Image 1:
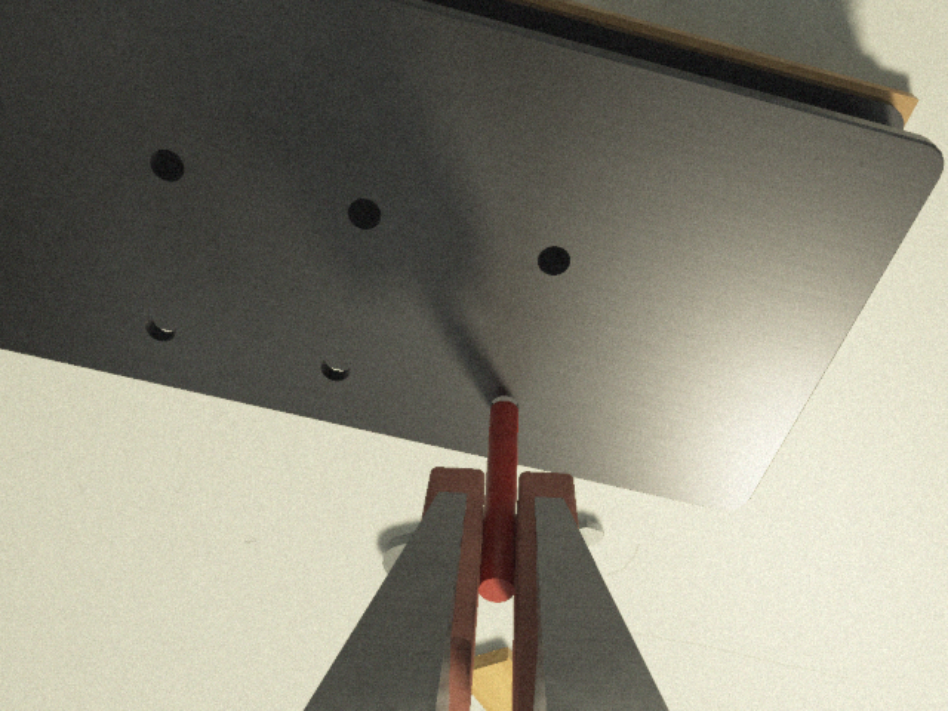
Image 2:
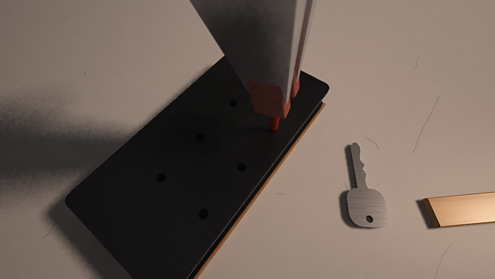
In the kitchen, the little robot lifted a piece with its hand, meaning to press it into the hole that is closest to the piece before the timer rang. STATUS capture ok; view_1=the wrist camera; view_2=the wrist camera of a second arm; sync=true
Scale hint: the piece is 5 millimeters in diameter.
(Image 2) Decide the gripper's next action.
It's lined up and straight, so slide it straight in.
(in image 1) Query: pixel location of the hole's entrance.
(504, 407)
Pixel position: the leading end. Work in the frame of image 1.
(504, 411)
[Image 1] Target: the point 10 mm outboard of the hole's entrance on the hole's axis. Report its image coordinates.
(502, 444)
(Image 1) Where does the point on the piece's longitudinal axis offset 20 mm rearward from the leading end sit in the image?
(501, 489)
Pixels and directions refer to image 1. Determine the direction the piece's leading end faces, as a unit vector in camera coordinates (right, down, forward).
[0.06, -0.56, 0.82]
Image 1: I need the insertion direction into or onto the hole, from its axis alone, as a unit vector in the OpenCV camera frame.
[0.06, -0.56, 0.82]
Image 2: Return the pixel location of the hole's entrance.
(273, 128)
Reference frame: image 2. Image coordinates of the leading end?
(273, 127)
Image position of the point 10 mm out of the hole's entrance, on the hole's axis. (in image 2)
(274, 119)
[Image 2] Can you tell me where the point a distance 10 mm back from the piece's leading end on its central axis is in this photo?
(274, 117)
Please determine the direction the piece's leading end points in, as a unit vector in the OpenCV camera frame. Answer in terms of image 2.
[0.01, 0.47, 0.88]
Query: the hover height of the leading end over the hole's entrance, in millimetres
1.1
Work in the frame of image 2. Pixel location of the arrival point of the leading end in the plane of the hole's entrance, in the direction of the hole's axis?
(273, 128)
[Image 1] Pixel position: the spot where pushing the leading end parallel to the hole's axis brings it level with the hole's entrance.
(504, 407)
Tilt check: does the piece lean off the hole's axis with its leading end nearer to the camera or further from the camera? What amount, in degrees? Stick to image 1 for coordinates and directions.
0 deg
